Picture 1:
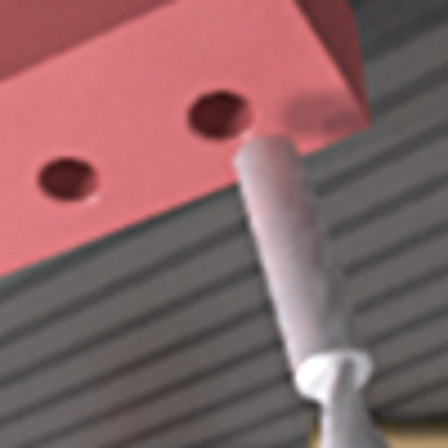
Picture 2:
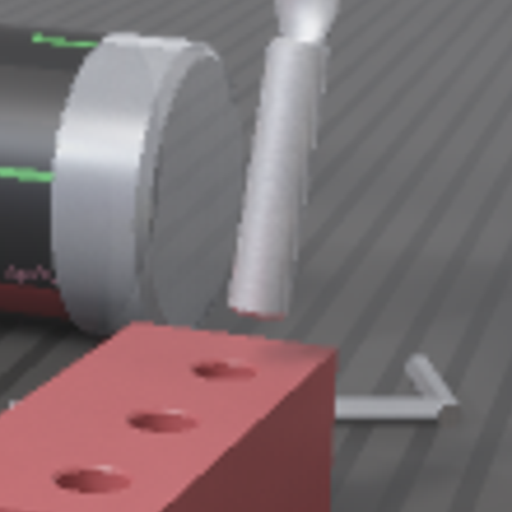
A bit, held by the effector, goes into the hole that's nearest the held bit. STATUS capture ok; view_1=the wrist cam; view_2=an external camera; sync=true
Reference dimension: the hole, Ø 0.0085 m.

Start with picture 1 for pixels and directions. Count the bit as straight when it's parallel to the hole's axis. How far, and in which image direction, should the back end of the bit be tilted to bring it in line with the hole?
10.1° to the left
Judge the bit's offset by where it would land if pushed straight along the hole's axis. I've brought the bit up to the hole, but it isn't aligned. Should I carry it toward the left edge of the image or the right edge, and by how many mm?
The left edge, 5.3 mm
